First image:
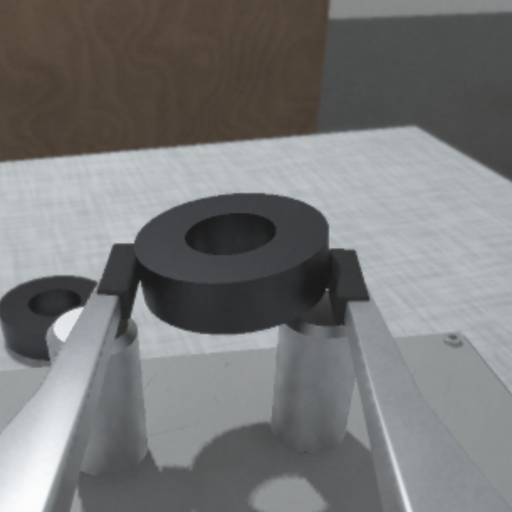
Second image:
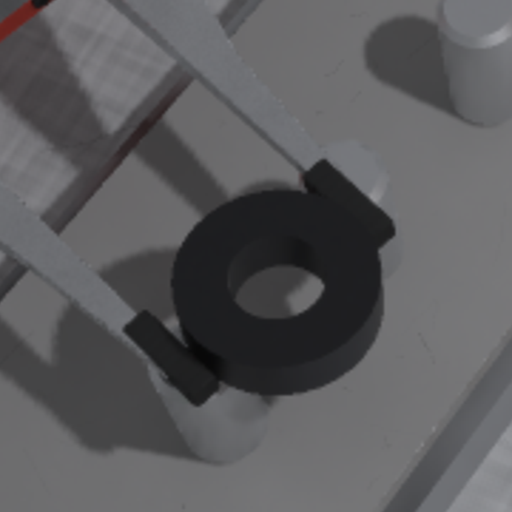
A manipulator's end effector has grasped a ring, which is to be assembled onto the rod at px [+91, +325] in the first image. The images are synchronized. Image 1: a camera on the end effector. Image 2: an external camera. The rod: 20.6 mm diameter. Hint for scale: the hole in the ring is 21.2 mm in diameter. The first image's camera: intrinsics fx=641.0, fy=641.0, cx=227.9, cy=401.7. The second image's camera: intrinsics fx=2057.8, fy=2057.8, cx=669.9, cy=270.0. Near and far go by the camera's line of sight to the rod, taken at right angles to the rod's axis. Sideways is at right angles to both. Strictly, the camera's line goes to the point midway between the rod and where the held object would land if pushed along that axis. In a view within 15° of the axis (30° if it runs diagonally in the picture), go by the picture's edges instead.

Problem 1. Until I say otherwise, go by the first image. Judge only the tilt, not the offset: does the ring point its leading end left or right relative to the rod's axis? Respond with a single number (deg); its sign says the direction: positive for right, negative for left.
6

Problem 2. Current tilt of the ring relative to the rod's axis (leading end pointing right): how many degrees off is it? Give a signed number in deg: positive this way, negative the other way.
6

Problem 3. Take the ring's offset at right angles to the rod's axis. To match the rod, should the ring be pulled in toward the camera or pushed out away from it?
Pulled in

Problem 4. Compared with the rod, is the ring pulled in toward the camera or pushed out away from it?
Pushed out
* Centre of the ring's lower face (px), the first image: (235, 282)
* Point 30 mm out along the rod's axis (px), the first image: (73, 196)
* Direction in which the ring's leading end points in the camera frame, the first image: [0.09, 0.76, 0.65]
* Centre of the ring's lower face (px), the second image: (282, 306)
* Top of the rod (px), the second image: (342, 174)
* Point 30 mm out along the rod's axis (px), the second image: (323, 108)
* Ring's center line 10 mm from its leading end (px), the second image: (278, 283)
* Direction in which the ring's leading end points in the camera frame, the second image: [-0.08, 0.51, 0.85]
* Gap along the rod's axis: 3 mm
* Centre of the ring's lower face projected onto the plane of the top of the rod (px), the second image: (284, 311)
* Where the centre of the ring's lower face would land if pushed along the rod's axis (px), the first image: (235, 292)
